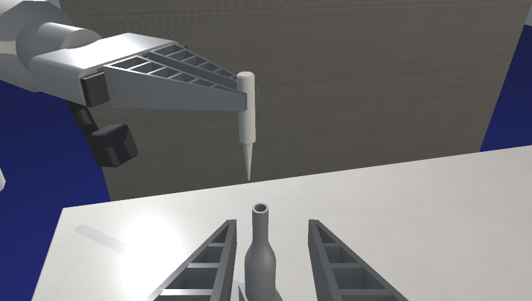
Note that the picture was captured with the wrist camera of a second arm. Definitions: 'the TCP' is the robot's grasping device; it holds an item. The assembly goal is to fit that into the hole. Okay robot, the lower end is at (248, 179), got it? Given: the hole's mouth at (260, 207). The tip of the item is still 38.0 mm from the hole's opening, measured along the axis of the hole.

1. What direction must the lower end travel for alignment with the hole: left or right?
Right
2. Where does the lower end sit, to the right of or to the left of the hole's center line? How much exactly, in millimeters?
Left, 9 mm
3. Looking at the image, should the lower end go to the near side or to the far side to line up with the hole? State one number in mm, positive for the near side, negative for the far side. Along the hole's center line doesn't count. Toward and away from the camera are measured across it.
-15
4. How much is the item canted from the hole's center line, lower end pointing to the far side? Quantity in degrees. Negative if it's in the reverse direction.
+1
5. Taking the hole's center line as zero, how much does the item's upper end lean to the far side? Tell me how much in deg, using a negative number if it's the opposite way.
-1
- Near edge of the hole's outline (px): (260, 211)
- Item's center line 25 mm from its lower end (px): (247, 149)
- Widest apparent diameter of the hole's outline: 12 px
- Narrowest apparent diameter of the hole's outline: 8 px
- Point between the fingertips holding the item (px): (251, 98)
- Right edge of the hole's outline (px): (266, 207)
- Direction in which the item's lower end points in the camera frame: [0.00, 0.85, 0.53]
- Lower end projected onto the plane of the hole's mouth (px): (249, 220)
